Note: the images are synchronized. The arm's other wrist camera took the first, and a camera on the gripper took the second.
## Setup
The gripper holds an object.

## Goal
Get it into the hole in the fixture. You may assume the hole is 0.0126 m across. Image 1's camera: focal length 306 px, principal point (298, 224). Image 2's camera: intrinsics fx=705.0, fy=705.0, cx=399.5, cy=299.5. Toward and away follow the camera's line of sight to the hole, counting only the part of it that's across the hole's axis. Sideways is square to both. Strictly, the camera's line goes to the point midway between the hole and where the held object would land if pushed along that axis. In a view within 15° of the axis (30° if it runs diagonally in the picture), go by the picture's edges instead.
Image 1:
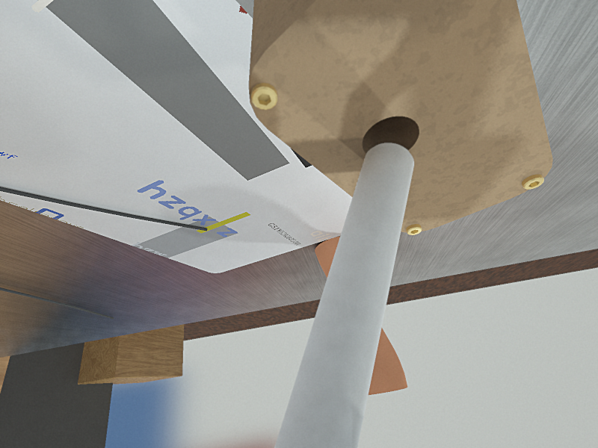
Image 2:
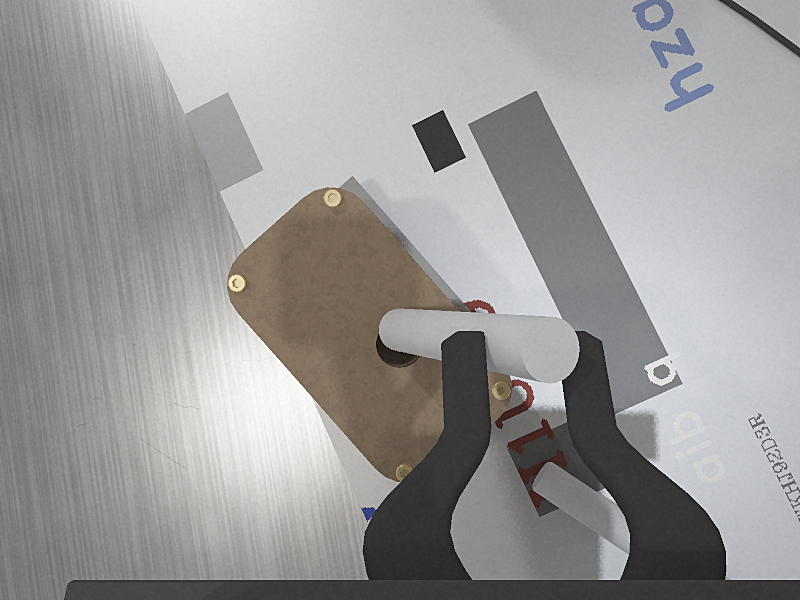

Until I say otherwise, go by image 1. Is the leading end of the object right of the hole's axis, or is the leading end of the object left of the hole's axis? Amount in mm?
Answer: 1.4 mm left

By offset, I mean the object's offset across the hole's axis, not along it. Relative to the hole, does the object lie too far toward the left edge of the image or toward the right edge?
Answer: It lies too far toward the left edge.

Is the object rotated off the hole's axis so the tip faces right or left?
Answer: right

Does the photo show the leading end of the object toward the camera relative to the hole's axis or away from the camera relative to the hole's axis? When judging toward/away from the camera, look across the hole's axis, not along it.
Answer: away

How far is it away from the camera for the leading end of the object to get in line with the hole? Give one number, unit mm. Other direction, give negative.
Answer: -4.0
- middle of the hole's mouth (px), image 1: (390, 139)
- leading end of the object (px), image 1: (389, 159)
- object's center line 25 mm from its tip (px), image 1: (366, 251)
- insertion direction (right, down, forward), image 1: [-0.05, -0.84, 0.54]
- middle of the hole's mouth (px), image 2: (399, 344)
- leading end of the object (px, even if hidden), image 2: (397, 329)
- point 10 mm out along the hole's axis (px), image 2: (398, 349)
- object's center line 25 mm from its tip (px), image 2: (435, 334)
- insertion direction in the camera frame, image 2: [0.02, -0.05, 1.00]
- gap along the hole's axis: 2.0 mm
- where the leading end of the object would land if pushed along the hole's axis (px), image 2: (397, 328)
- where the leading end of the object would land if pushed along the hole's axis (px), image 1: (387, 153)
